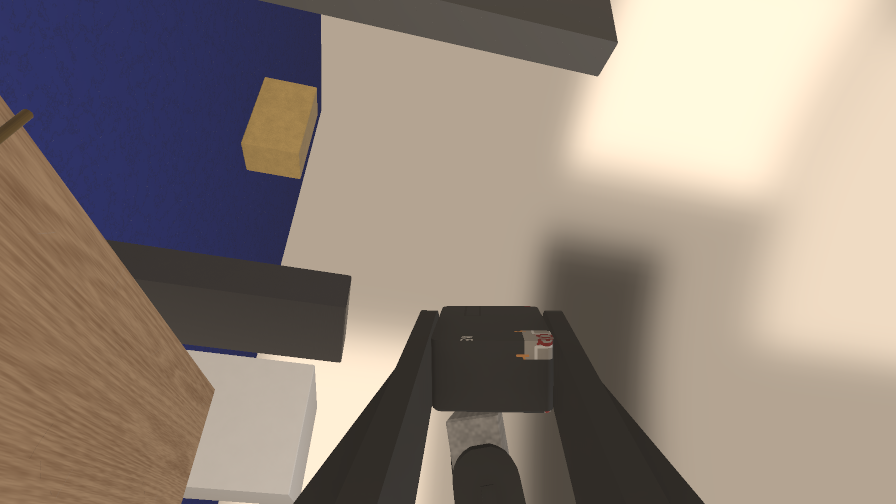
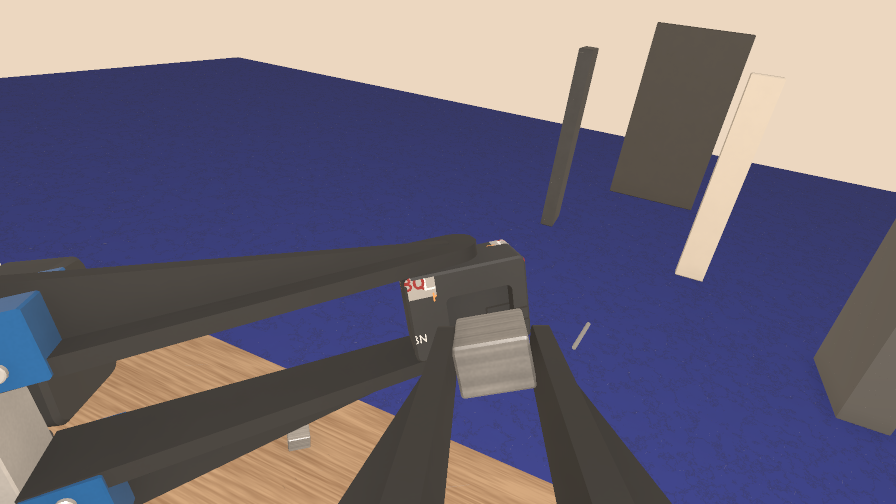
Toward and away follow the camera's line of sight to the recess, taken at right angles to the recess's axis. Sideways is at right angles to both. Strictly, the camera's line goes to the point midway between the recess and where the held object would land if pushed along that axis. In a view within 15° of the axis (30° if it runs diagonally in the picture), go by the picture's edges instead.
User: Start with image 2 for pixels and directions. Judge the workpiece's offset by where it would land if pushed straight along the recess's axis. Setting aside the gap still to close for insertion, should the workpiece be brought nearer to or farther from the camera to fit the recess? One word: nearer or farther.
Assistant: nearer

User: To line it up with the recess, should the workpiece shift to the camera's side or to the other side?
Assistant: the camera's side

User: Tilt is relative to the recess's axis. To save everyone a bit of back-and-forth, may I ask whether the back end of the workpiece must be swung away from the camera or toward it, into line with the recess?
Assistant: Away

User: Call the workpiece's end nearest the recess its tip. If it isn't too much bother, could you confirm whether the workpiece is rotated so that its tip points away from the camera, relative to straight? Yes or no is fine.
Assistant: Yes

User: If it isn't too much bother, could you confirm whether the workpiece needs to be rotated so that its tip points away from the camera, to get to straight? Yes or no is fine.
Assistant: No

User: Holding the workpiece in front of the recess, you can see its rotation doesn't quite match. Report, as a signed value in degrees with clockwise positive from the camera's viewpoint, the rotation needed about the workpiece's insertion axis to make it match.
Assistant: +3 degrees

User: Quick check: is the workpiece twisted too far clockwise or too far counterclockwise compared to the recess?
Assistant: counterclockwise

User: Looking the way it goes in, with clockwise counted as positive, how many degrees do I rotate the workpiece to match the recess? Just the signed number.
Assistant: +3

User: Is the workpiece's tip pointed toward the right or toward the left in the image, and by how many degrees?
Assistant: Toward the right, 10°

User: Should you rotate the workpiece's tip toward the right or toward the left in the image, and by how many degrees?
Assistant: Toward the left, 10°

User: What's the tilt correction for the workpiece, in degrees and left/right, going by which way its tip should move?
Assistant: 10° left

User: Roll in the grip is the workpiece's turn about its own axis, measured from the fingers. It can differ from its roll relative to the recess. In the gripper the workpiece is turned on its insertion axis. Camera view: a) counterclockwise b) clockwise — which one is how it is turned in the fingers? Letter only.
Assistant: a

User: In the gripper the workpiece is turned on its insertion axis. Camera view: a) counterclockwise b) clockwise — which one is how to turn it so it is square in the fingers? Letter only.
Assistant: b
